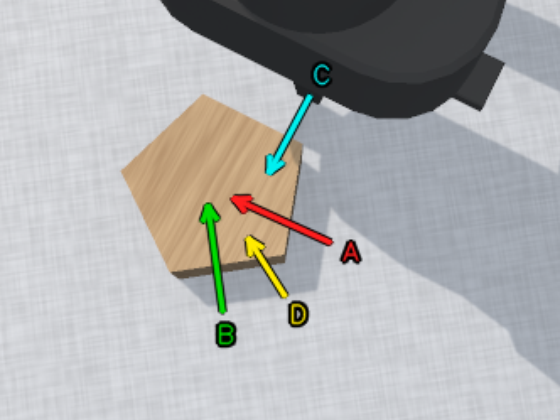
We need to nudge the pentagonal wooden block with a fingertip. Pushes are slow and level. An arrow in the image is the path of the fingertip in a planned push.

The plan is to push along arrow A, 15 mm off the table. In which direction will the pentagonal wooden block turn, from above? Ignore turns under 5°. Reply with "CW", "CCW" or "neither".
neither
